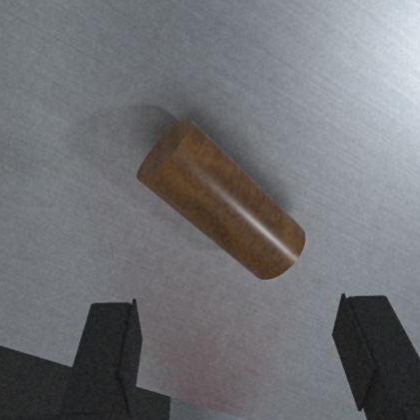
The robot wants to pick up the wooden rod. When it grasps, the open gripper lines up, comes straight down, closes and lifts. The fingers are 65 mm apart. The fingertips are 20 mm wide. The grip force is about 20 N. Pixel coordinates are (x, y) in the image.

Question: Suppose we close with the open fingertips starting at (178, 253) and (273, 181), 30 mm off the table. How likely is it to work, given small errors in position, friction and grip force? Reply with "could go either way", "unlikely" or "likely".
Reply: could go either way
